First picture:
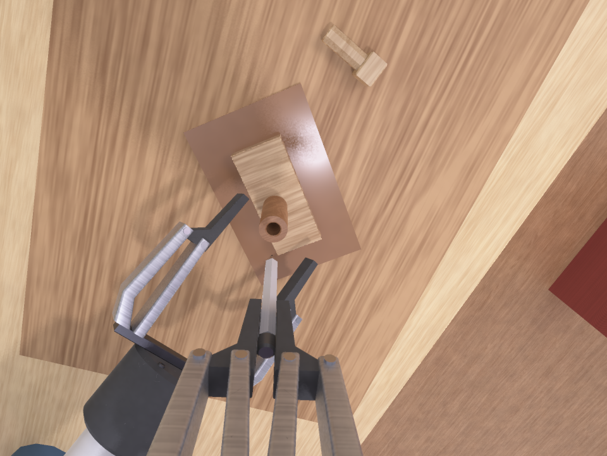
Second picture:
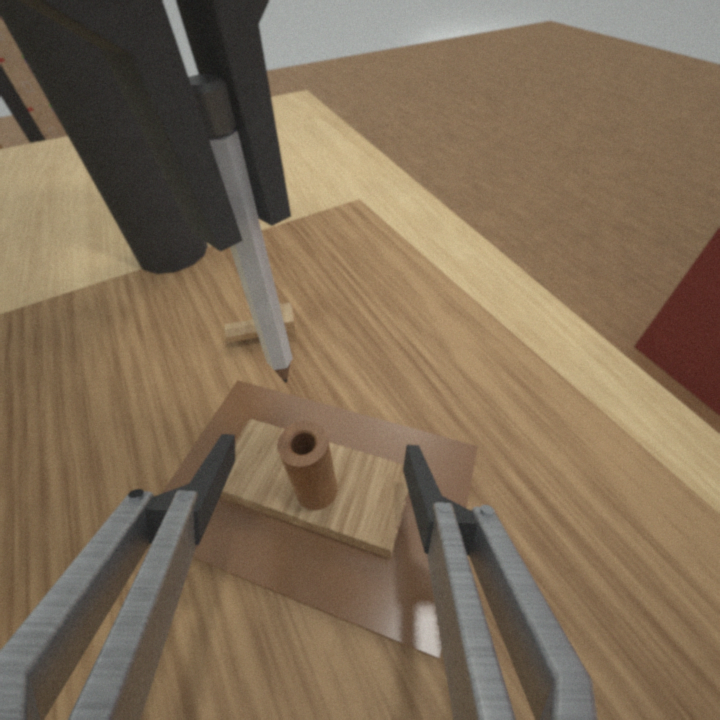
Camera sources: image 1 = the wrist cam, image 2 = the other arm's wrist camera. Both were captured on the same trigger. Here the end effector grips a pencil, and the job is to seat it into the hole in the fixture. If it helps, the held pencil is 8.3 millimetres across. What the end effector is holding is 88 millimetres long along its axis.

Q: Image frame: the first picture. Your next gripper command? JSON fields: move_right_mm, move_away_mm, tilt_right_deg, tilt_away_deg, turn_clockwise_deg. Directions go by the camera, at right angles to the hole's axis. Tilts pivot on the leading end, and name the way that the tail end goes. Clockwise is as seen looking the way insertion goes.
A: {"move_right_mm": -0.5, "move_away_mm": -0.1, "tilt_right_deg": 0, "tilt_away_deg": 0, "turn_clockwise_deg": 0}
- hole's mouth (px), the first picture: (273, 229)
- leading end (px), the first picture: (271, 255)
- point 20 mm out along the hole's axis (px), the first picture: (272, 240)
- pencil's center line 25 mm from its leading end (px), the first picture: (270, 275)
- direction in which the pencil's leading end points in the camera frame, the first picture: [-0.05, -0.39, 0.92]
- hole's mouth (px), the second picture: (302, 442)
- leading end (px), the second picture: (285, 381)
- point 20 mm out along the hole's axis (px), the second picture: (294, 417)
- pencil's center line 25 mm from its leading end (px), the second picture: (271, 330)
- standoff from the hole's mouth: 42.2 mm
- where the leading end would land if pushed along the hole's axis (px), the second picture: (303, 442)
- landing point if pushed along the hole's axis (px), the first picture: (273, 229)
